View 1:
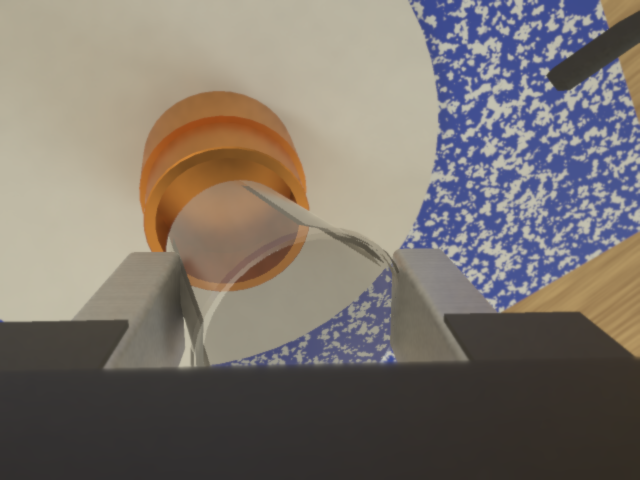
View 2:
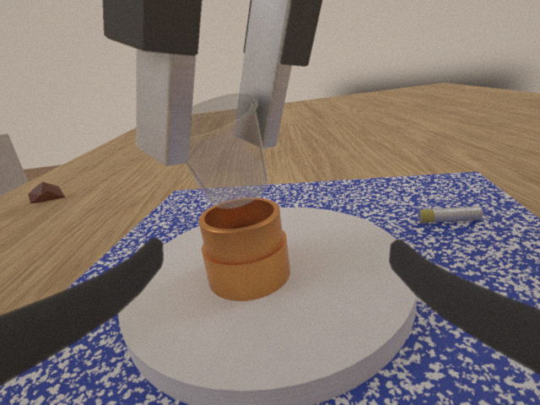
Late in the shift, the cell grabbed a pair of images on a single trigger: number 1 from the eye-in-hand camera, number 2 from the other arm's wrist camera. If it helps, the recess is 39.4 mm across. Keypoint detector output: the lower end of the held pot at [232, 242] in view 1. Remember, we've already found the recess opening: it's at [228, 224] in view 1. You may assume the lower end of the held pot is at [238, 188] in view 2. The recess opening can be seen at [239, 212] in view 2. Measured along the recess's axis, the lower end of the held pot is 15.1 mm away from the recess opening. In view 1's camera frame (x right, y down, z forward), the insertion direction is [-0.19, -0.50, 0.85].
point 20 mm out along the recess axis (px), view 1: [234, 262]
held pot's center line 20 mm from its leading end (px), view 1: [262, 280]
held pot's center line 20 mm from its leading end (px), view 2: [225, 156]
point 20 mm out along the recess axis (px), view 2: [233, 179]
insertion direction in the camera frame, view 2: [0.12, 0.92, 0.38]
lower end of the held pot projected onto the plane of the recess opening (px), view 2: [243, 213]
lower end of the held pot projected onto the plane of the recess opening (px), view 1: [228, 214]
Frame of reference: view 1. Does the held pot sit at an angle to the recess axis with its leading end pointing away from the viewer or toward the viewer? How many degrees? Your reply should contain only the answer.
0°
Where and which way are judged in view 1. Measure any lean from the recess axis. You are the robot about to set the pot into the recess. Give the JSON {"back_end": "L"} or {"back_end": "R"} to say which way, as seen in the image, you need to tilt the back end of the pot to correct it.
{"back_end": "L"}
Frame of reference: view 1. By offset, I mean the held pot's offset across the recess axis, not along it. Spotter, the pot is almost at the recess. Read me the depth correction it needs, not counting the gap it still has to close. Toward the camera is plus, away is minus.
-3.1 mm
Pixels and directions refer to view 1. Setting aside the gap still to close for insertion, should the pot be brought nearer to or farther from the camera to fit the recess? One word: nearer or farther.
farther
